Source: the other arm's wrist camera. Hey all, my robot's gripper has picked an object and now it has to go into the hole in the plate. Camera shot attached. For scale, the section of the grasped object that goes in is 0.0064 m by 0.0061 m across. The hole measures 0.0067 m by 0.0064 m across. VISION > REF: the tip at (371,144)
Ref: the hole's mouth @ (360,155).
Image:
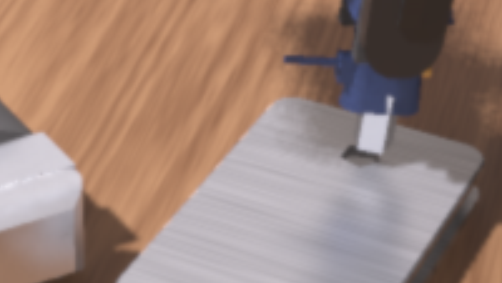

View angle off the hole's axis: 58°
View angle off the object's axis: 63°
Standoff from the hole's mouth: 2.6 mm
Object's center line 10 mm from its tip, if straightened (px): (378,87)
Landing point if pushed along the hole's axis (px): (370,158)
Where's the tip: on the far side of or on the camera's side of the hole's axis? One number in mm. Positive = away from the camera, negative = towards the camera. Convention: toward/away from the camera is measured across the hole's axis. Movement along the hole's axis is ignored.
-0.5
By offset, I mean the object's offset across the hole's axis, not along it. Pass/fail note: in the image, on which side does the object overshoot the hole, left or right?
Right
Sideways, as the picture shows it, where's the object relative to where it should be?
Too far right
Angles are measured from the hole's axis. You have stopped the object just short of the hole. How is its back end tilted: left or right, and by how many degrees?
Right, 3°
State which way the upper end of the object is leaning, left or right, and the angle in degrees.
Right, 3 degrees
